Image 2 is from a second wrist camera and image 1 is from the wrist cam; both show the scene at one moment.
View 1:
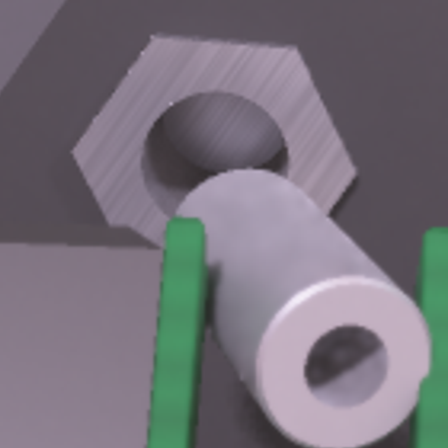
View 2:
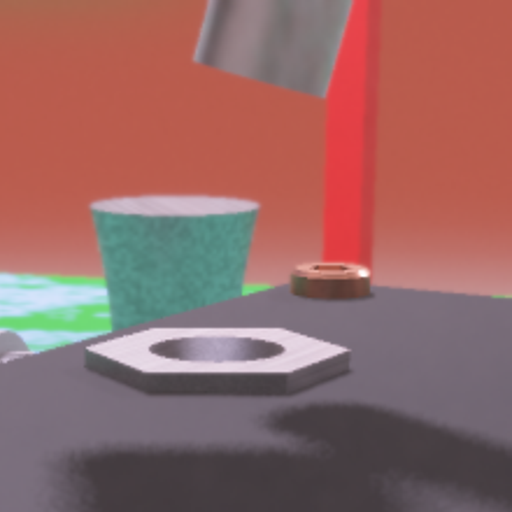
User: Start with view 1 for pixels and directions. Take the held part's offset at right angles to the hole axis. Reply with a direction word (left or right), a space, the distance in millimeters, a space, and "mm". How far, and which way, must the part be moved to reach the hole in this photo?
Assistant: left 2.5 mm
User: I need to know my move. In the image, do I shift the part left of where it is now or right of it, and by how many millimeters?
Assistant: Left of it, 2.5 mm
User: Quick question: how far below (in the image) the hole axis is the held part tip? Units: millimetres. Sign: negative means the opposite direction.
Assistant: +0.7
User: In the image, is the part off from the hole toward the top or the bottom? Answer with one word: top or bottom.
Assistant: bottom
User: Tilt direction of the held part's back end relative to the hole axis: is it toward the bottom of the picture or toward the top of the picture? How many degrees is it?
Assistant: down, 1 degree
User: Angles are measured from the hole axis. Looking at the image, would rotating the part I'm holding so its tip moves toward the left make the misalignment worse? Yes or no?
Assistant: Yes
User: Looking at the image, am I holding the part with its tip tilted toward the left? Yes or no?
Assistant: Yes
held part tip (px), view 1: (243,244)
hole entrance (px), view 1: (215,162)
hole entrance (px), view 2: (217,348)
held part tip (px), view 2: (259,79)
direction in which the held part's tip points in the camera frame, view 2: [-0.26, 0.92, 0.30]
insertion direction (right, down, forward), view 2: [0.00, 0.95, 0.31]
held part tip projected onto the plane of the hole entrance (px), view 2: (255,350)
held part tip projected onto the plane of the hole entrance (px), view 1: (255,172)
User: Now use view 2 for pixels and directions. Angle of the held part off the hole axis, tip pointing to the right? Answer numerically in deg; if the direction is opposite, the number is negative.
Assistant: -15
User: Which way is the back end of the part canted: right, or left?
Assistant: It's canted right.
